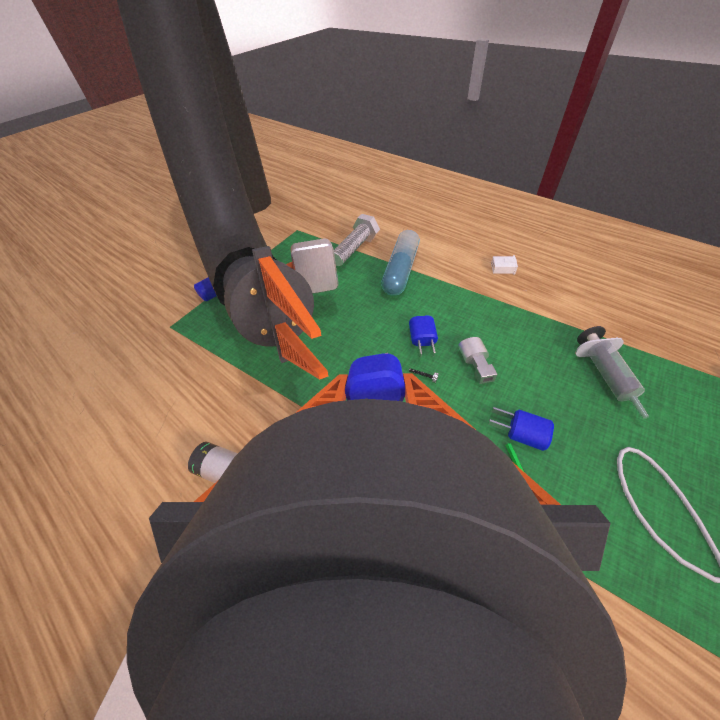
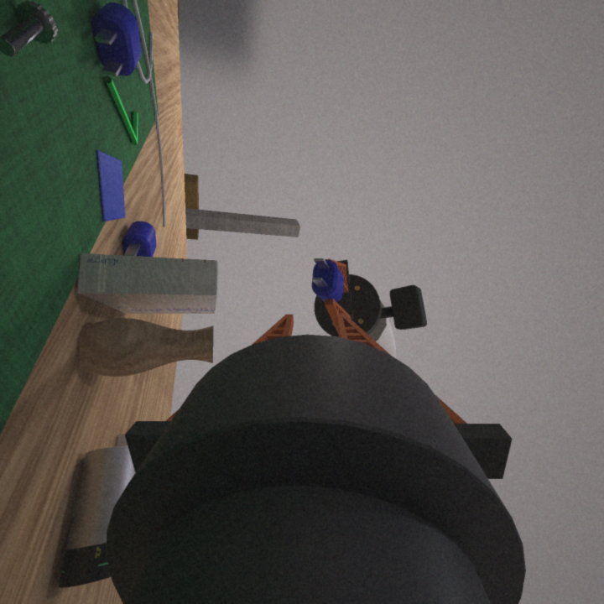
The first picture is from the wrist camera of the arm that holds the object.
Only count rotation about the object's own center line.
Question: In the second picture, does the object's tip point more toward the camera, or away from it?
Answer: toward
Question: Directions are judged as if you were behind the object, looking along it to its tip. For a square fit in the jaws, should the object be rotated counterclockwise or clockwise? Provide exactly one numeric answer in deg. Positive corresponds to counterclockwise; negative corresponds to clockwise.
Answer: -9
